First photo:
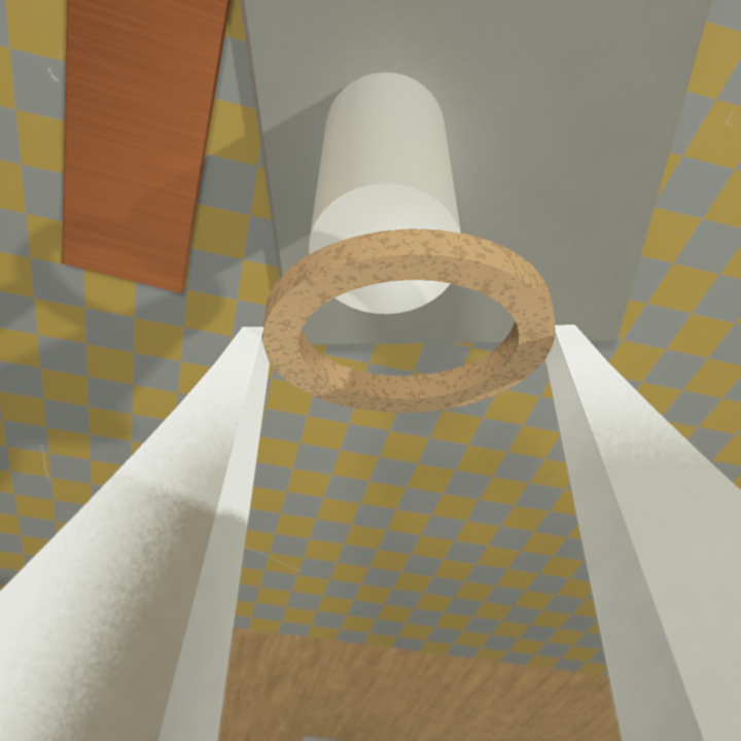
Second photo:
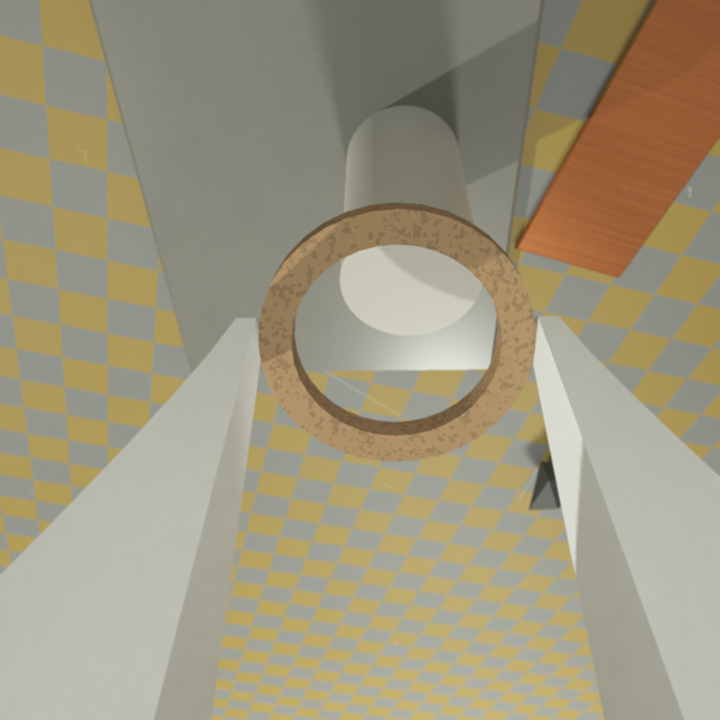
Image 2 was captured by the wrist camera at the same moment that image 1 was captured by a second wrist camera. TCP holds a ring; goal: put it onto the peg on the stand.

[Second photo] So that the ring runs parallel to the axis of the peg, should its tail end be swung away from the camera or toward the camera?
away
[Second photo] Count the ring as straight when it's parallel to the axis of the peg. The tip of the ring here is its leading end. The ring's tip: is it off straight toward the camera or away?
Away, by 16.7°.
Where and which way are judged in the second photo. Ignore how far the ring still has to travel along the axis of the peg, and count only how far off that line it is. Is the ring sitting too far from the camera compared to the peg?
No
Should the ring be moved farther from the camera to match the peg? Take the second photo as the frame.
Yes
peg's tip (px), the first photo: (385, 253)
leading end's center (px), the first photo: (407, 322)
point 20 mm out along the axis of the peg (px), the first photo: (385, 339)
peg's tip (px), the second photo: (411, 281)
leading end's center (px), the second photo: (395, 335)
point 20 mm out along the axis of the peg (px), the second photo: (417, 366)
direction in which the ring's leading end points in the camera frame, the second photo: [0.03, -0.44, 0.90]
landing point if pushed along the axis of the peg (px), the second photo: (393, 274)
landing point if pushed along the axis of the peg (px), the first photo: (404, 261)
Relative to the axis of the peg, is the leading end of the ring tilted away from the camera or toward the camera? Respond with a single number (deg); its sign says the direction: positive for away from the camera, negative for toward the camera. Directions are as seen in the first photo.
-16.7
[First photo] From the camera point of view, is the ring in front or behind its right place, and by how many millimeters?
Behind, 1.5 mm
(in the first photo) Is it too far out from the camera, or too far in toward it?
Too far out from the camera, 1.5 mm.
